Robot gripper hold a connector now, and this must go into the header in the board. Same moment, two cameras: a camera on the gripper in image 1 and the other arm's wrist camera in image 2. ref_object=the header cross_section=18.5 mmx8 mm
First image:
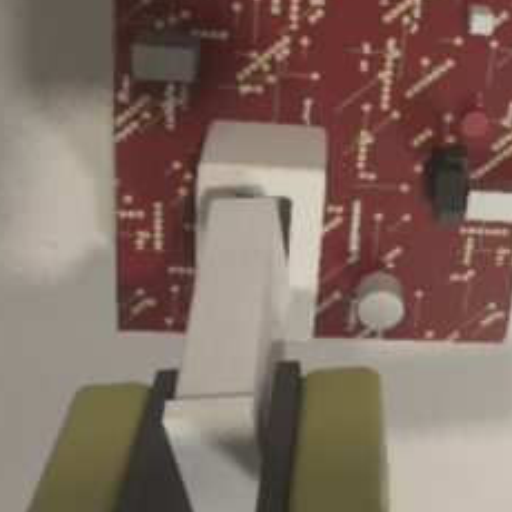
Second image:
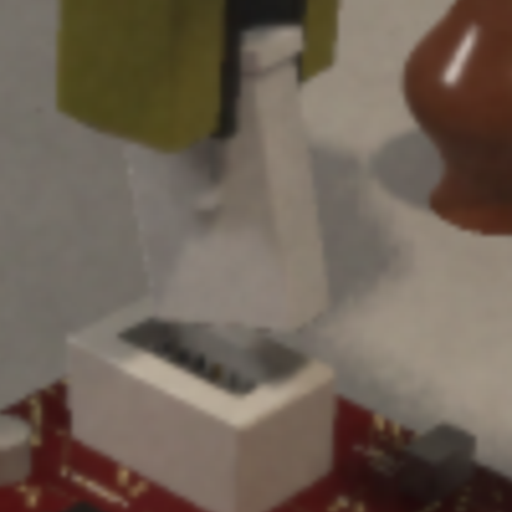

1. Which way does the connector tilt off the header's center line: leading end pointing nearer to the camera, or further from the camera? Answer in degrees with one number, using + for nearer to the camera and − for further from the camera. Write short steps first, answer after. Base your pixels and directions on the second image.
If it were straight, the connector would be seen about 60° from end-on
It's seen about 71° from end-on
Its tail end leans 71 - 60 = 11° further from the camera, so its leading end points nearer to the camera
So: 11

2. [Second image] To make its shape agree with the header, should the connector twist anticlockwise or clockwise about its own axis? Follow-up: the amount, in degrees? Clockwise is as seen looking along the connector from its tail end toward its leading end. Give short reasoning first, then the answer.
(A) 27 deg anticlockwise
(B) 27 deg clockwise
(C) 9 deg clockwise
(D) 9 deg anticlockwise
Across its leading end, its midline runs from (173, 308) to (315, 320)
Matched to the header, that would run from (181, 304) to (306, 325)
So it's rolled about 9° anticlockwise
So: C

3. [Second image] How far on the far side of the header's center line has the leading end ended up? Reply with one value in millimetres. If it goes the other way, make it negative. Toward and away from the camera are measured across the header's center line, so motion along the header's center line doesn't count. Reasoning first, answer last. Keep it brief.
The second image: leading end at (242, 314), header at (201, 352)
The first image: leading end at (253, 250), header at (257, 257)
Let g be the gap along the axis, d the offset away from the second image's camera, and s the offset to the right in the second image
s ≈ 4.3 mm
In the second image it looks 4.1 mm out along the axis: 0.86 g + 0.52 d - 0.01 s = 4.1
In the first image it looks -0.6 mm across the axis (right is positive): -0.71 d - 0.71 s = -0.6
Solving: g = 6.9 mm, d = -3.5 mm
So: -3.5

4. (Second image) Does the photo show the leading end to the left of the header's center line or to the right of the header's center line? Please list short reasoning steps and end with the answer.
Leading end at (242, 314), header at (201, 352)
Gap along the axis ≈ 6.9 mm
Pushed straight in, it lands at (241, 370)
Its miss has a component of 40.1 px to the right
Scale that way ≈ 9.32 px/mm
Offset = 40.1 / 9.32 = 4.3 mm
So: right

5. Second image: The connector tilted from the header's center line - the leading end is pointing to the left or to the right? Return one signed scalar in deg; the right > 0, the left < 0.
10

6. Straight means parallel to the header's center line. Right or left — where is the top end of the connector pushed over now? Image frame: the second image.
It is pushed over to the left.

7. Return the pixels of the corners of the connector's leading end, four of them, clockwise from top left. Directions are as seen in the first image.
(209, 198), (275, 194), (293, 298), (233, 301)

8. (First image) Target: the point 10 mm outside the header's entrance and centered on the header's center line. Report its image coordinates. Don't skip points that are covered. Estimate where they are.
(251, 304)

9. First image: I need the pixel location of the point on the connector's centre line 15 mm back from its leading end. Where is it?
(240, 353)

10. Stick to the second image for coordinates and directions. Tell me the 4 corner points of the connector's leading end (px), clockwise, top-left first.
(153, 321), (192, 296), (333, 307), (295, 333)

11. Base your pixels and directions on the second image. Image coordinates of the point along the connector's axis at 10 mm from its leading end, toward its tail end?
(227, 223)

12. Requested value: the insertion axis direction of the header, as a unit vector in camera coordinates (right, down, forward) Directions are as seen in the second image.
[-0.04, 0.84, 0.54]

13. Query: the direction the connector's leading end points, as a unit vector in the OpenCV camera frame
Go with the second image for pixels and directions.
[0.14, 0.91, 0.38]

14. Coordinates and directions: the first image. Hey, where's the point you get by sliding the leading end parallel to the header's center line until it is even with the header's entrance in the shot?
(257, 220)

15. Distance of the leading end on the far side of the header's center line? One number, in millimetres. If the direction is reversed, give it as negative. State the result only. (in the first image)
-5.5
